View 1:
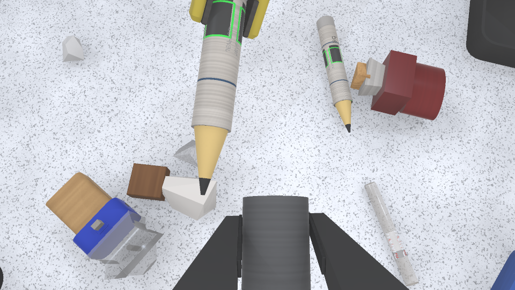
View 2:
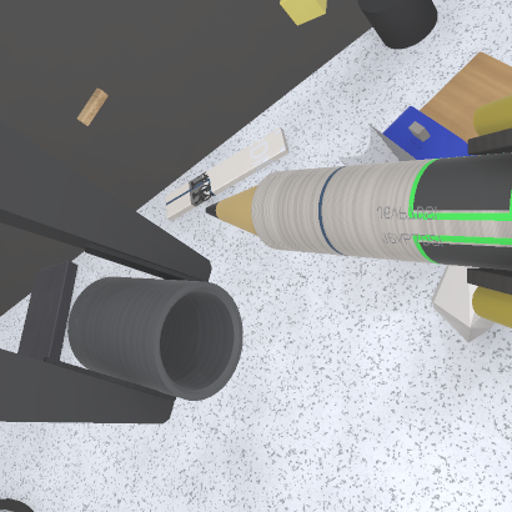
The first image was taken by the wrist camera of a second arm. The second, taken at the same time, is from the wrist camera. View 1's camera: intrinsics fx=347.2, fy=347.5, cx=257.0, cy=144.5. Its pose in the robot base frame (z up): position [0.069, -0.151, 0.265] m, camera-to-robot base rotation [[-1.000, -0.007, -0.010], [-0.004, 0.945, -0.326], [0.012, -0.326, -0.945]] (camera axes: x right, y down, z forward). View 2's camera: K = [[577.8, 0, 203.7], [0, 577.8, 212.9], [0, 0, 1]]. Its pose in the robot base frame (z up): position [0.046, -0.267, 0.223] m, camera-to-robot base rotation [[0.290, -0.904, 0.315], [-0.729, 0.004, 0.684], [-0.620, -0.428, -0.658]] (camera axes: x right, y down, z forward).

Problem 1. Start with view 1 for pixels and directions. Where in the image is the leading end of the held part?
(202, 195)
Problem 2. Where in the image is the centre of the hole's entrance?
(275, 198)
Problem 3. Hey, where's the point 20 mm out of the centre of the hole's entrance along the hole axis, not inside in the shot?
(275, 149)
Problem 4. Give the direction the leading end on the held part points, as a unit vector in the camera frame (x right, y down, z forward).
[-0.11, 0.98, -0.14]
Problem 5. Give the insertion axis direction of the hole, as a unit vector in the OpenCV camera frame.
[0.00, 0.98, -0.22]
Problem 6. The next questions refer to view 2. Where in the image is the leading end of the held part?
(207, 210)
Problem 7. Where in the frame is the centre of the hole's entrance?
(201, 340)
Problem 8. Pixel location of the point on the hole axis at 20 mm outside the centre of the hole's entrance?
(266, 351)
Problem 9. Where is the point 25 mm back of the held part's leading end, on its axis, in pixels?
(280, 210)
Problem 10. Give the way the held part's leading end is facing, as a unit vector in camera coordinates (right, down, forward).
[-0.57, -0.01, 0.82]
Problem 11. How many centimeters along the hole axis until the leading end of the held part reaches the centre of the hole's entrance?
0.03 cm
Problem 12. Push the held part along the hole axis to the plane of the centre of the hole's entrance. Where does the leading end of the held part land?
(207, 210)
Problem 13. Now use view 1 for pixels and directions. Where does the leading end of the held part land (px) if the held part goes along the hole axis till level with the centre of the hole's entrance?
(202, 195)
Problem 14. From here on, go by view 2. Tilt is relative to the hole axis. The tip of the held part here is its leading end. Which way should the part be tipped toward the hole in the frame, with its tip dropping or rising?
dropping
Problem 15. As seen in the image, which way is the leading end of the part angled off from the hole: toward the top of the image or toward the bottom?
top
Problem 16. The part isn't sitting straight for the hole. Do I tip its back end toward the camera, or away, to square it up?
Away
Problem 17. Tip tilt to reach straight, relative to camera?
6° toward the camera.
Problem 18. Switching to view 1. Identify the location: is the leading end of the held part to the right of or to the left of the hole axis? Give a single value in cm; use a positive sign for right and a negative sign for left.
-2.83
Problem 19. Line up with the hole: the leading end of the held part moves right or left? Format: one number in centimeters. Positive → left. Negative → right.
-2.83
